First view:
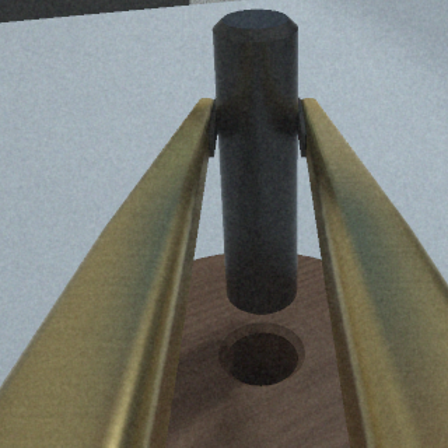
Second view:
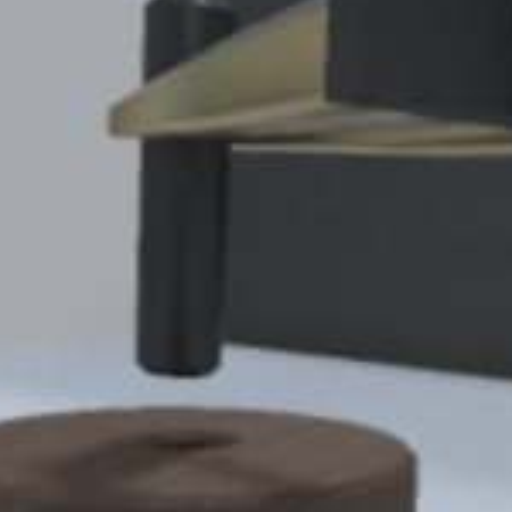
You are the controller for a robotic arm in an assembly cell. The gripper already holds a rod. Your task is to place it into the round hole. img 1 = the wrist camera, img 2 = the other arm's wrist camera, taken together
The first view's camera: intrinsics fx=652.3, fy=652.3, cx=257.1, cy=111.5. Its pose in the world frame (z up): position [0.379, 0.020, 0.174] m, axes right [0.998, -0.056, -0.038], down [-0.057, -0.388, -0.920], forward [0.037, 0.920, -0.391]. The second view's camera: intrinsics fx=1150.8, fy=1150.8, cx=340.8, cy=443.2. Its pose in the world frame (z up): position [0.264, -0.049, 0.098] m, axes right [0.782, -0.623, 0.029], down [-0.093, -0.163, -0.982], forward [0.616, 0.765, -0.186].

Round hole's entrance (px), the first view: (261, 352)
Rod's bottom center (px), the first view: (261, 295)
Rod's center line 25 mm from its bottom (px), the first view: (259, 211)
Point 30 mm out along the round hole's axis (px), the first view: (257, 251)
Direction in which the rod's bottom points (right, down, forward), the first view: [0.02, 0.91, 0.42]
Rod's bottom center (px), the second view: (177, 373)
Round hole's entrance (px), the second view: (189, 439)
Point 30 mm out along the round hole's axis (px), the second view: (190, 288)
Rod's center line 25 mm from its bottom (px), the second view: (182, 248)
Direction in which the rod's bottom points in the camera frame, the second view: [-0.06, 0.98, 0.20]
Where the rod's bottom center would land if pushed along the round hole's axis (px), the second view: (177, 434)
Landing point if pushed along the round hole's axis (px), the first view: (263, 335)

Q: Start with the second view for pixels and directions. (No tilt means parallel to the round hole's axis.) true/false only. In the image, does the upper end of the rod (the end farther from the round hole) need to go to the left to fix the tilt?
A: true

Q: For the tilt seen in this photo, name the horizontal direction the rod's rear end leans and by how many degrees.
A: Right, 2°

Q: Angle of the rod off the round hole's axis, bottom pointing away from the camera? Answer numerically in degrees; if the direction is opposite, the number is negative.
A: 1

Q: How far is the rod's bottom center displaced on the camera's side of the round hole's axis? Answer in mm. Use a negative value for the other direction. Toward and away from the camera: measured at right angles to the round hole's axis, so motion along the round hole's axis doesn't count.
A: -6

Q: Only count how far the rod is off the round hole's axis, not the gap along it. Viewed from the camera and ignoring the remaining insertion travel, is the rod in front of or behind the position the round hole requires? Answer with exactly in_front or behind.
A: behind

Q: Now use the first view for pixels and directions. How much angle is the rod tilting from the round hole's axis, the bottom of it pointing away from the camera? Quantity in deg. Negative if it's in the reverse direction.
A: 2

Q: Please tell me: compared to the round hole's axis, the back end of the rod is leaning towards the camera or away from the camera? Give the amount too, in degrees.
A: 2° towards
